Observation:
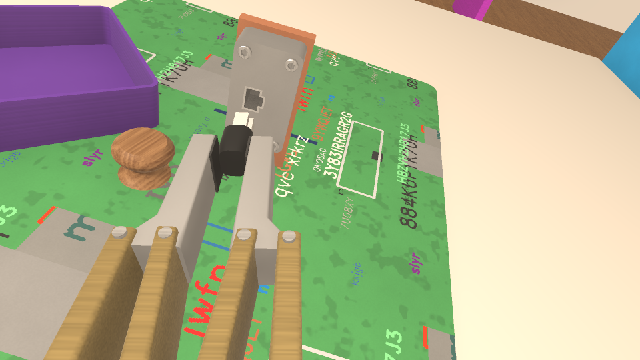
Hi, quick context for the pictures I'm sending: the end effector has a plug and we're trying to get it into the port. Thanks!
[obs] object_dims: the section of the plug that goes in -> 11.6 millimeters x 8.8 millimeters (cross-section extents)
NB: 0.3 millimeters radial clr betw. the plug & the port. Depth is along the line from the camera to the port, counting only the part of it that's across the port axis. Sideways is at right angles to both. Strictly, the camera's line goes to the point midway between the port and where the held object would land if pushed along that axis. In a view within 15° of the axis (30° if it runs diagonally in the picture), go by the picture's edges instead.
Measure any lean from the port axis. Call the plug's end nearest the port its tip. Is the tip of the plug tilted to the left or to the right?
The tip is tilted to the left.
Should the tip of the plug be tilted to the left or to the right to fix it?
The tip should be tilted to the right.
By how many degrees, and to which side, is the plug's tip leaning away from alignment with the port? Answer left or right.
6 degrees, left
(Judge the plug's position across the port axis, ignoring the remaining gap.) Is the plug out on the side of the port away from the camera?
Yes
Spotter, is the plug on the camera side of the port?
No
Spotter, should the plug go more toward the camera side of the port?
Yes
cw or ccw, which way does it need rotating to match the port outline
cw
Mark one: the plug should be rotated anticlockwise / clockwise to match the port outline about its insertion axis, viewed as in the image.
clockwise
